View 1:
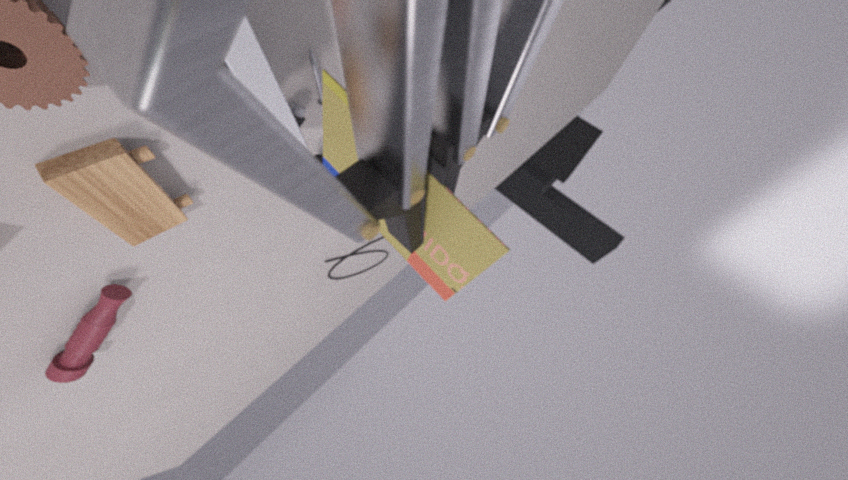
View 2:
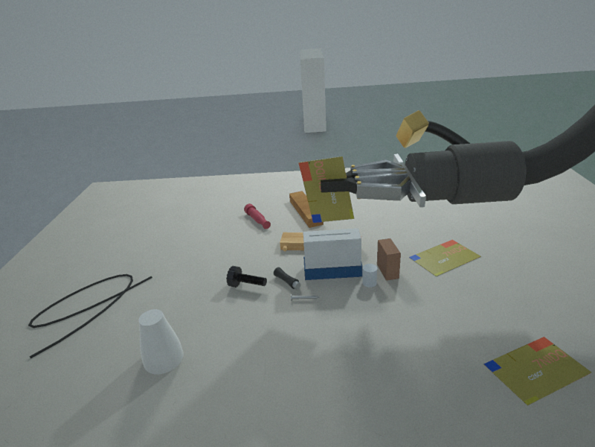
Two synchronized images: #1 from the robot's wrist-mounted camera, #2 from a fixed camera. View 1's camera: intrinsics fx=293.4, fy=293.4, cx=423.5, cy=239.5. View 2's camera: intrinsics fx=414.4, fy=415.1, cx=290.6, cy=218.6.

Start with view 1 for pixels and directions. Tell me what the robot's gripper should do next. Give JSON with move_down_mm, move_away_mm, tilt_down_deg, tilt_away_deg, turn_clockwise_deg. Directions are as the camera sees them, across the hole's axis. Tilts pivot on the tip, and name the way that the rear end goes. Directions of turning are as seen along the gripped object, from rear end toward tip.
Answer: {"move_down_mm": 15.7, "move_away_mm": -0.6, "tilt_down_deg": -3, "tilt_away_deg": -9, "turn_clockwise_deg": -13}
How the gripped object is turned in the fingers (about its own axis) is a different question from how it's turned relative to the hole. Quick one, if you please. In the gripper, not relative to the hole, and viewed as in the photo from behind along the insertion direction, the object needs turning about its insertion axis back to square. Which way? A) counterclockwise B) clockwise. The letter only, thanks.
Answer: A
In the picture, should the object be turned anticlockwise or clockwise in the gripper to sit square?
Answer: anticlockwise
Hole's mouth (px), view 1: (257,119)
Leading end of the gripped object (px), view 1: (323,130)
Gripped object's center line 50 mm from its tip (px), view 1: (405,213)
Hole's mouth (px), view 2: (329,234)
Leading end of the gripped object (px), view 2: (333,220)
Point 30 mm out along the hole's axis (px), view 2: (329,215)
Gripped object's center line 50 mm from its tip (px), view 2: (326,186)
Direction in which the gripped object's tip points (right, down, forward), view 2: [0.23, 0.85, 0.48]
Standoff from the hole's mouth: 30 mm
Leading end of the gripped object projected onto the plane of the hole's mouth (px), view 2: (334,240)
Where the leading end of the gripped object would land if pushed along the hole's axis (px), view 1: (283,94)
